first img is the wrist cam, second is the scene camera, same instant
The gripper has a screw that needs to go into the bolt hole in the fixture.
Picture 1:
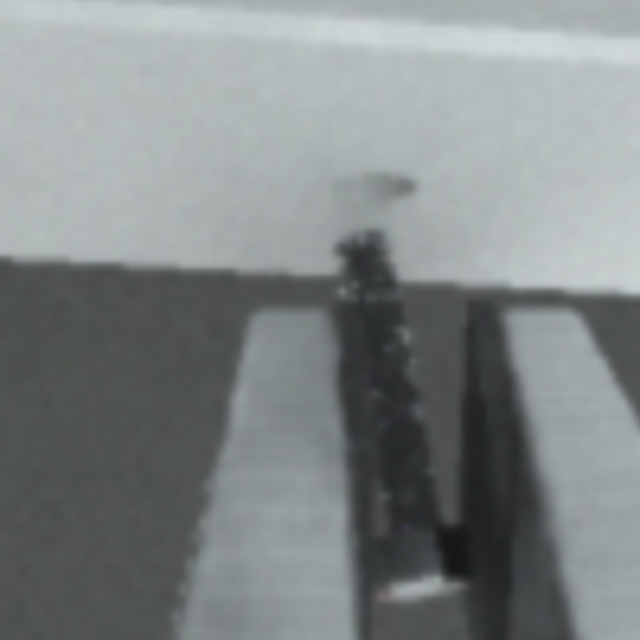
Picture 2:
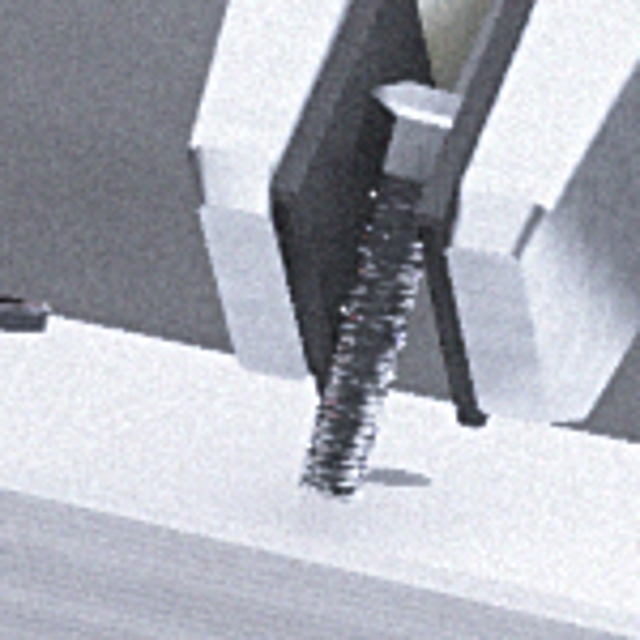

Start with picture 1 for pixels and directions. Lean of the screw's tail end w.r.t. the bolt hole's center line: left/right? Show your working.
Tip at (360, 238)
10 mm back along its center line: (397, 431)
If it were straight, that would be at (363, 431)
The difference has a component of 34.0 px right
At about 20.16 px/mm, that's 34.0 / 20.16 = 1.7 mm
Its tail end leans asin(1.7 / 10) = 10° that way, so its tip points left
Answer: Right
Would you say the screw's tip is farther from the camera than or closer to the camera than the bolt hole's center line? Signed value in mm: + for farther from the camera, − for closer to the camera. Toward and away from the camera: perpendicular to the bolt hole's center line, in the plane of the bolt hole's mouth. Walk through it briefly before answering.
Picture 1: tip at (360, 238), bolt hole at (374, 187)
Picture 2: tip at (328, 488), bolt hole at (386, 476)
Let g be the gap along the axis, d the offset away from picture 1's camera, and s the offset to the right in picture 1
s ≈ -0.7 mm
In picture 1 it looks 2.5 mm out along the axis: 0.95 g + 0.31 d = 2.5
In picture 2 it looks -0.8 mm out along the axis: 0.98 g - 0.18 d - 0.05 s = -0.8
Solving: g = 0.4 mm, d = 6.8 mm
Answer: 6.8
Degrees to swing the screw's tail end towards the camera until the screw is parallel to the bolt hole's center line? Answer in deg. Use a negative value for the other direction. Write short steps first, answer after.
If it were straight, the screw would be seen about 73° from end-on
It's seen about 79° from end-on
Its tail end leans 79 - 73 = 6° farther from the camera, so its tip points closer to the camera
Answer: 6
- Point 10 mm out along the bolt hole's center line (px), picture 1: (377, 387)
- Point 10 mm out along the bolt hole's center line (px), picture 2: (413, 257)
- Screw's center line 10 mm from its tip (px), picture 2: (385, 277)
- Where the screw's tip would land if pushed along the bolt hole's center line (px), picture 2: (327, 497)
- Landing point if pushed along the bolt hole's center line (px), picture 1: (360, 230)
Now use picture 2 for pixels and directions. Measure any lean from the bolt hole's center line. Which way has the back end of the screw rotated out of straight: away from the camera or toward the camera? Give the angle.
Toward the camera, 8°
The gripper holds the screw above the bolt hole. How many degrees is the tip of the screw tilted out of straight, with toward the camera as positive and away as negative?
-8°
